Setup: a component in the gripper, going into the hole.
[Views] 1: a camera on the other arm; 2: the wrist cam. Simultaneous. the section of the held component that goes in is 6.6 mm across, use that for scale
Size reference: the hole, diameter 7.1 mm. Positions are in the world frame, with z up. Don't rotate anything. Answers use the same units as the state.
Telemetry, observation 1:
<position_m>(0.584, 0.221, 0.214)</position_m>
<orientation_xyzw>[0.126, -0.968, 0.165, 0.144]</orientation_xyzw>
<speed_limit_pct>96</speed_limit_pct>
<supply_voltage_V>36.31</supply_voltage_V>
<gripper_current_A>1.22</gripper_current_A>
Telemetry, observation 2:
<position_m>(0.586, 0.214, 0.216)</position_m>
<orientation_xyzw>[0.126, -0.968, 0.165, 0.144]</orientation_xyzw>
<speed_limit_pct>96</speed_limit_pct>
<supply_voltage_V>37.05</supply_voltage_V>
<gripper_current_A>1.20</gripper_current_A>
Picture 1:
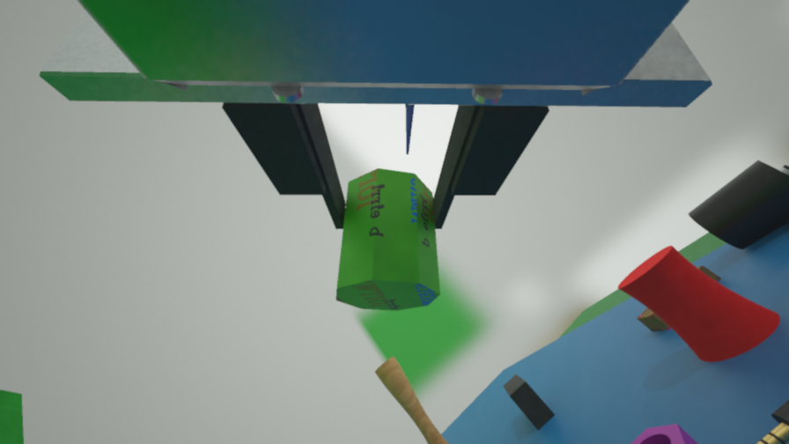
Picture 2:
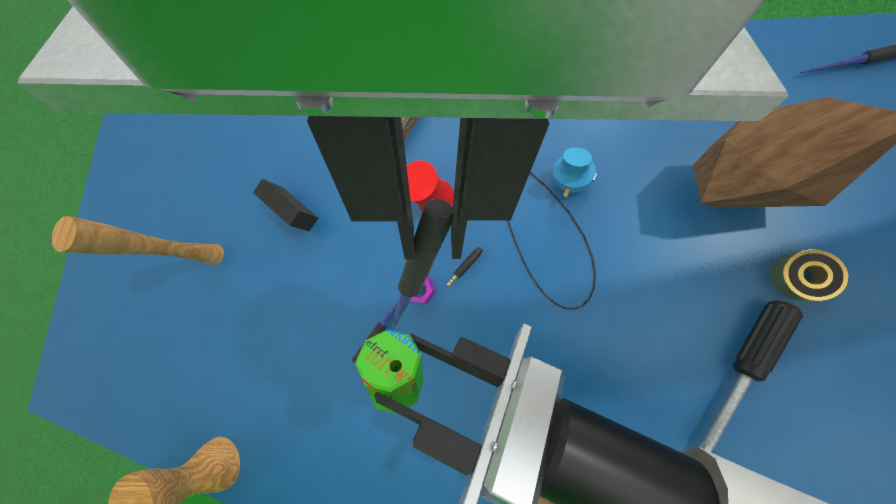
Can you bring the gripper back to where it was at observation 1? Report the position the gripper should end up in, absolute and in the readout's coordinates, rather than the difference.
(0.584, 0.221, 0.214)
